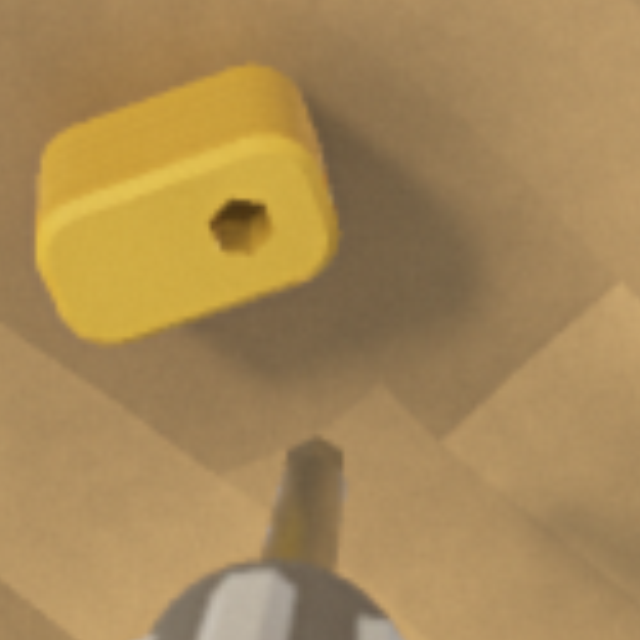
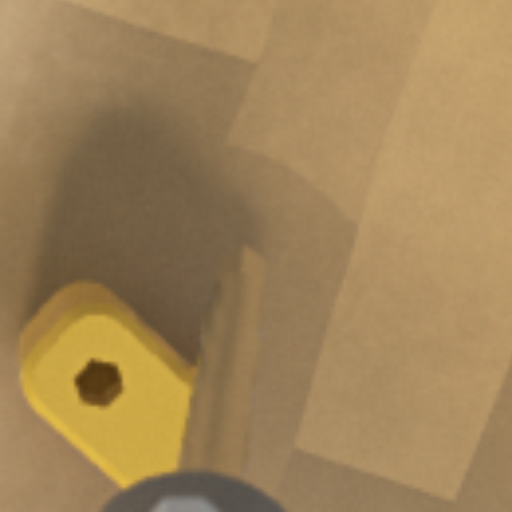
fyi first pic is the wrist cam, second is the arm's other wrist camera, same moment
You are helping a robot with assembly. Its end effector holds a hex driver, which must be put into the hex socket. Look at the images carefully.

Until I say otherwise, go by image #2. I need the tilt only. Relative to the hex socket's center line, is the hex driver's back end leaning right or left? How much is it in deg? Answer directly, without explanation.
12.8° left
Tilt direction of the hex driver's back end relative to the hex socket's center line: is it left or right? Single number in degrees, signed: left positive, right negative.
12.8
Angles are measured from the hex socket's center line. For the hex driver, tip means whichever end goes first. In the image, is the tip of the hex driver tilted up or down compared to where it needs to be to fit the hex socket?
up
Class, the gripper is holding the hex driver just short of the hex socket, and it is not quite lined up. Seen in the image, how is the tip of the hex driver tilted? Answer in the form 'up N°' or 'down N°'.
up 15.3°
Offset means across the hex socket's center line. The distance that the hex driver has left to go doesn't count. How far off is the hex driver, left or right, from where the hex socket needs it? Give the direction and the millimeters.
19.2 mm right
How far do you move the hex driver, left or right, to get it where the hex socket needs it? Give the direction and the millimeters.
19.2 mm left
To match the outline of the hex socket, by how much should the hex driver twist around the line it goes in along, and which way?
Anticlockwise, 20.9°.
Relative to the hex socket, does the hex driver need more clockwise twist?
No.
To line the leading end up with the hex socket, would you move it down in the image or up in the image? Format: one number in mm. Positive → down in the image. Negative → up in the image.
18.4
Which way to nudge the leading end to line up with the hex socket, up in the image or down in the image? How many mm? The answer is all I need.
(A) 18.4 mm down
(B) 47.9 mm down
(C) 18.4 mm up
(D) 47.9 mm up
A
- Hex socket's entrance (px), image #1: (241, 227)
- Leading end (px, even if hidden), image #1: (316, 465)
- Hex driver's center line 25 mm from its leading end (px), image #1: (305, 523)
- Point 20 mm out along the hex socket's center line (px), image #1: (253, 307)
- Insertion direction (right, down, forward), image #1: [-0.07, -0.50, 0.86]
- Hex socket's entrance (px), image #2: (99, 383)
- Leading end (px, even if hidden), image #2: (241, 268)
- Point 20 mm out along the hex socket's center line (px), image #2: (111, 413)
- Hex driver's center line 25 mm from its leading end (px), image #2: (230, 346)
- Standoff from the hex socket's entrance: 11.9 mm
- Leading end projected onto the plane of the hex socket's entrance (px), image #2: (227, 258)
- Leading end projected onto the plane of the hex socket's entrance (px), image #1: (306, 413)
